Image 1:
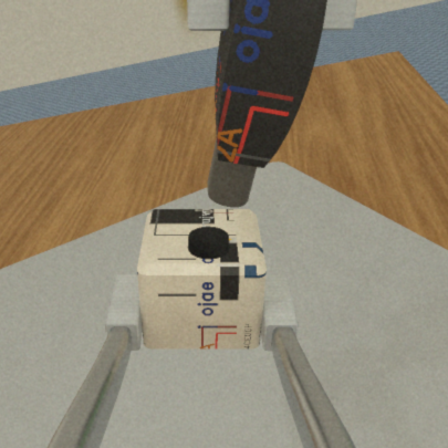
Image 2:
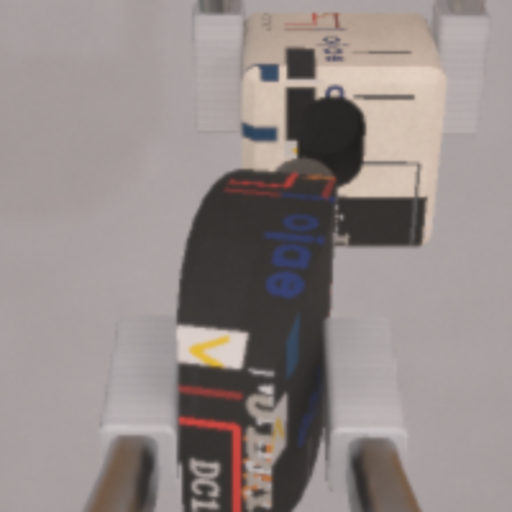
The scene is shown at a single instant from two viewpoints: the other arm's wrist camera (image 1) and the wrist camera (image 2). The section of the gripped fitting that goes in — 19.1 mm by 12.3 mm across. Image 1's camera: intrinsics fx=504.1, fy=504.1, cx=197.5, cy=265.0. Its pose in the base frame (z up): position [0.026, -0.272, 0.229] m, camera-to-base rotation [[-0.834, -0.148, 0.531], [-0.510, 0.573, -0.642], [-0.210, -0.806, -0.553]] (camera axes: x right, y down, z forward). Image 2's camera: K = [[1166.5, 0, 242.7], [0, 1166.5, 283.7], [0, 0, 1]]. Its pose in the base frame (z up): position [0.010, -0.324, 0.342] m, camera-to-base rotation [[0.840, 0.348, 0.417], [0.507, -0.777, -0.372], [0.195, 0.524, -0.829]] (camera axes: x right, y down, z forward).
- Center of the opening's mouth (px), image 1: [208, 242]
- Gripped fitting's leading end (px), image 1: [227, 192]
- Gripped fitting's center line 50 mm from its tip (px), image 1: [269, 12]
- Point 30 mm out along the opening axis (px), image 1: [209, 149]
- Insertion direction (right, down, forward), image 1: [0.00, 0.83, 0.56]
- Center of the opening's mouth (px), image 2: [331, 143]
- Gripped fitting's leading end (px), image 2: [303, 203]
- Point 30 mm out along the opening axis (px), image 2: [340, 221]
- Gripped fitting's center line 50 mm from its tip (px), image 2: [253, 360]
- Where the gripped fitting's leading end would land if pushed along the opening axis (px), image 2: [301, 167]
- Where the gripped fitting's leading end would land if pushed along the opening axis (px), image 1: [225, 233]

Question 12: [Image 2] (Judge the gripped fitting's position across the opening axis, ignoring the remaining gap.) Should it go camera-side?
Yes.

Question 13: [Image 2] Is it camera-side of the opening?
No.

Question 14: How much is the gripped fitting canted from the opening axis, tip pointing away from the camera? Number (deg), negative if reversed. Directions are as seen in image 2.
2
